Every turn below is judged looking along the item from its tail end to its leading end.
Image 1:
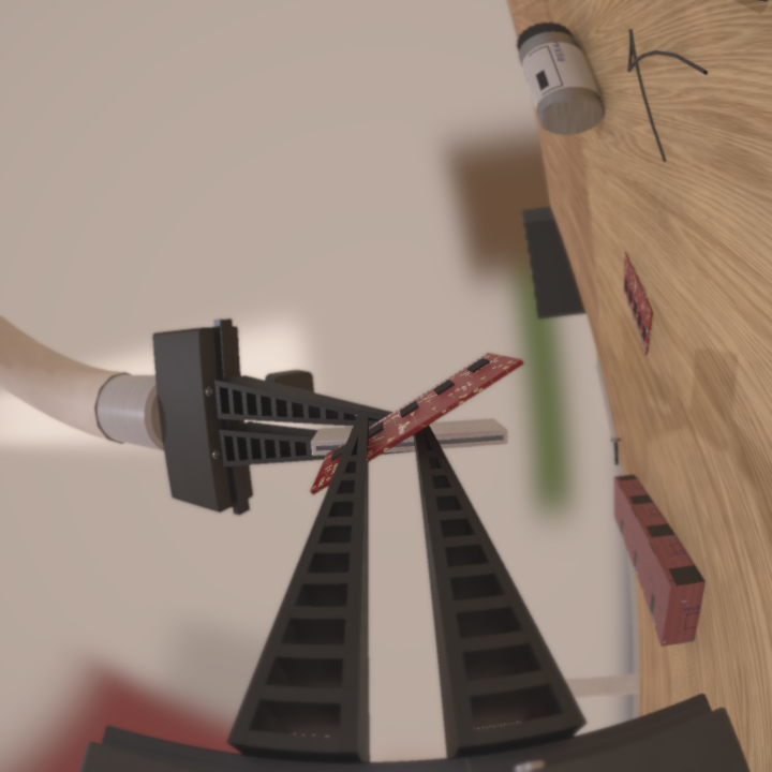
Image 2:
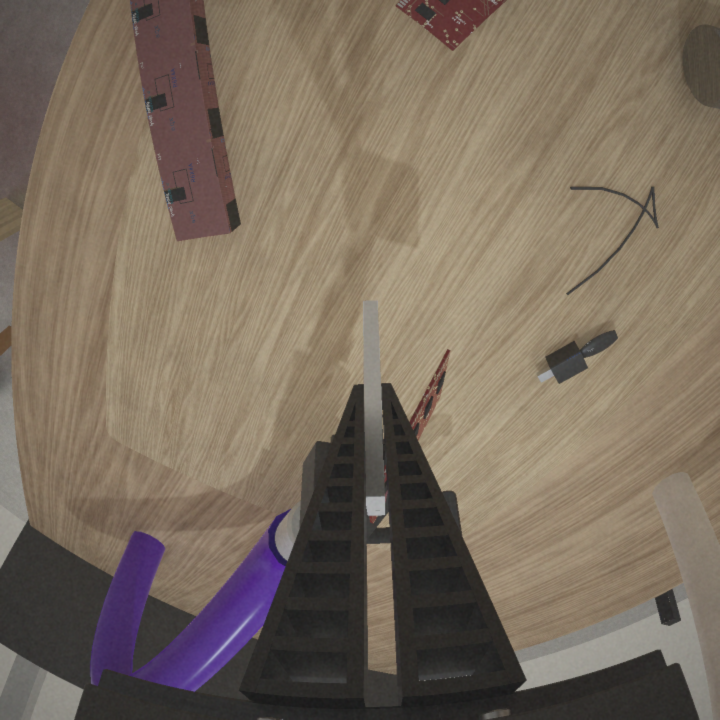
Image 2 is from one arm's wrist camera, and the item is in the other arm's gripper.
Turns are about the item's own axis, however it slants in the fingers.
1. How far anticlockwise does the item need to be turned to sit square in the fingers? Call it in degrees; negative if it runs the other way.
-29.2

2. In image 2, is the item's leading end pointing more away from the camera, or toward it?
toward

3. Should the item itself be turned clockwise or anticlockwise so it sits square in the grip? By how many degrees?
29.2 deg clockwise
